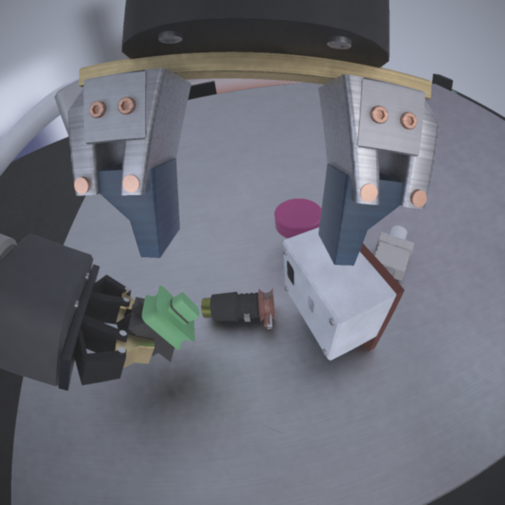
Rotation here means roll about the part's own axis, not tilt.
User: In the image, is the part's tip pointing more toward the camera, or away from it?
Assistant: toward
